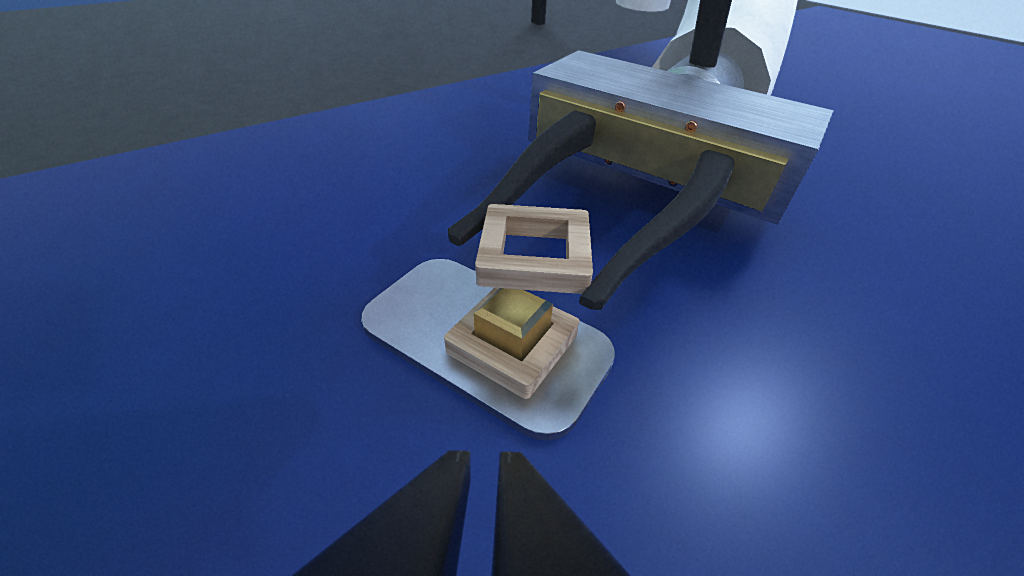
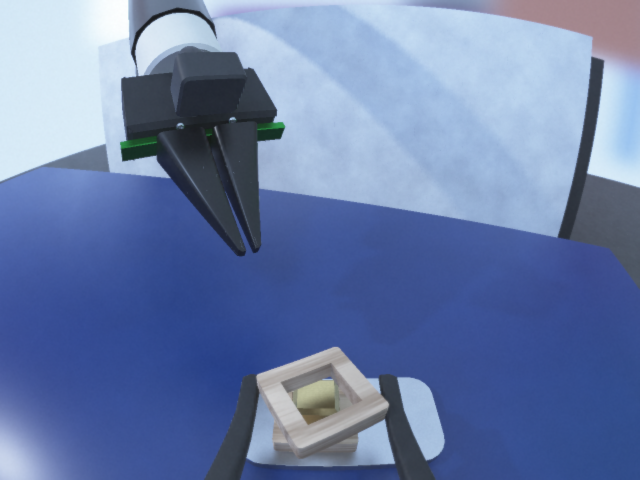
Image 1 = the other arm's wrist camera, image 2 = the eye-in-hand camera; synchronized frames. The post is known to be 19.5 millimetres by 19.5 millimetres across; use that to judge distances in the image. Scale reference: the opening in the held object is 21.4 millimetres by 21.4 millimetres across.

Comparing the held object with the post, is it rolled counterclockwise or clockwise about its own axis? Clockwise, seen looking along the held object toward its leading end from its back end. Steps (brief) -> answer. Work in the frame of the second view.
Across its leading end, its midline runs from (275, 422) to (360, 387)
Matched to the post, that would run from (271, 403) to (368, 404)
So it's rolled about 29° counterclockwise
So: Counterclockwise

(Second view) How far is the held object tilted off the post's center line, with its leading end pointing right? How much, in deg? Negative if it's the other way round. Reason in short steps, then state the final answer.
Leading end at (320, 404)
10 mm back along its center line: (320, 388)
If it were straight, that would be at (320, 388)
The difference has a component of 0.0 px left
At about 2.87 px/mm, that's 0.0 / 2.87 = 0.0 mm
Its back end leans asin(0.0 / 10) = 0° that way
So: 0

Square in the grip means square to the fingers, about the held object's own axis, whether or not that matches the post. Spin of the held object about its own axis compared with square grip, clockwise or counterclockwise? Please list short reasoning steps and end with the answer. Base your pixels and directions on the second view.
Across its leading end, its midline runs from (275, 422) to (360, 387)
Square in the fingers, that would run from (271, 403) to (368, 404)
So it's rolled about 29° counterclockwise
So: Counterclockwise

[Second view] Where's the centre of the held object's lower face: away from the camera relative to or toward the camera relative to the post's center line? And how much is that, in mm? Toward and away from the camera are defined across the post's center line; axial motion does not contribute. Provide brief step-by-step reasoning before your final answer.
The second view: leading end at (320, 404), post at (316, 394)
The first view: leading end at (534, 255), post at (514, 304)
Let g be the gap along the axis, d the offset away from the second view's camera, and s the offset to the right in the second view
s ≈ 1.7 mm
In the second view it looks -4.1 mm out along the axis: 0.62 g + 0.78 d - 0.01 s = -4.1
In the first view it looks 16.8 mm out along the axis: 0.71 g - 0.59 d + 0.39 s = 16.8
Solving: g = 11.1 mm, d = -14.0 mm
So: 14.0 mm toward
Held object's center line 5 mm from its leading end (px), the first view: (535, 243)
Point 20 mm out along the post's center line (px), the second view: (316, 361)
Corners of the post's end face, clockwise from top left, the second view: (298, 379), (334, 380), (335, 408), (296, 408)
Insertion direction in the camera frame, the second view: [-0.02, 0.89, 0.45]
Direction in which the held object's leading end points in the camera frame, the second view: [-0.02, 0.89, 0.45]
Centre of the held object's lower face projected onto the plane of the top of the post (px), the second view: (319, 421)
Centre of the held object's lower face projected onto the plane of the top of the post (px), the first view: (532, 279)
